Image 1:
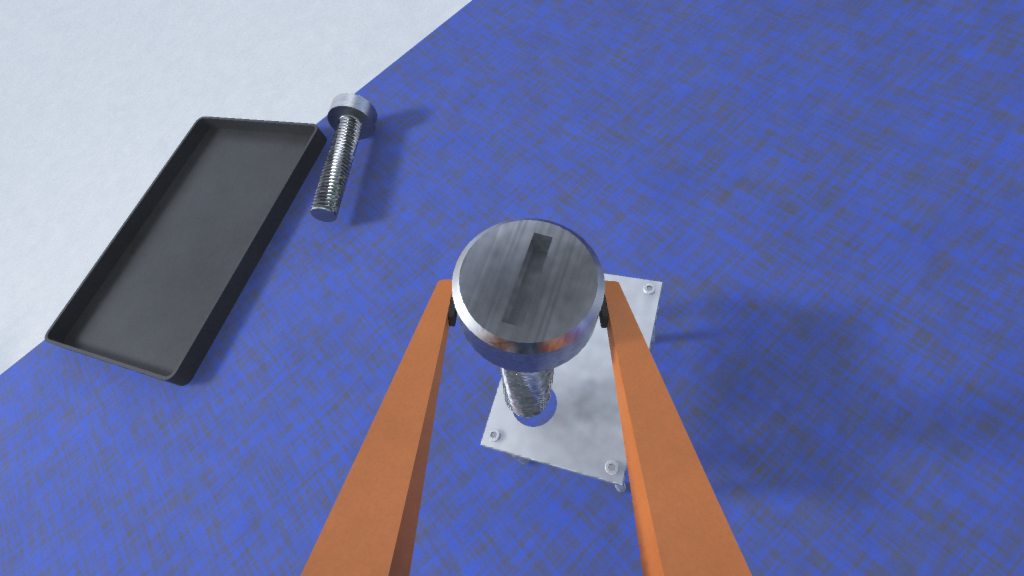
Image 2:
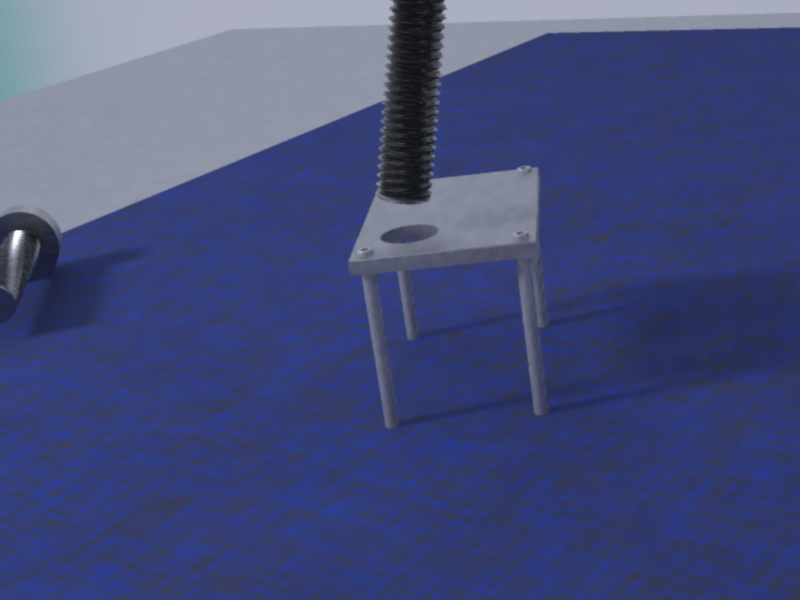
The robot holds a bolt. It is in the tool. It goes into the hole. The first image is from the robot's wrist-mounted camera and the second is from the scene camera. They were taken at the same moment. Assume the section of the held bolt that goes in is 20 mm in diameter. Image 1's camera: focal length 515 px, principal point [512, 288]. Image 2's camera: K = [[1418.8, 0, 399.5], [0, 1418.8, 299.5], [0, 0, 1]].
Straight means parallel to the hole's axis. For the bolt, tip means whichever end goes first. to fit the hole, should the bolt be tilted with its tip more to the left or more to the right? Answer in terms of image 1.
right
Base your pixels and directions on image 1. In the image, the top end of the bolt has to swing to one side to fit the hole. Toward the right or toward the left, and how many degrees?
Toward the left, 12°
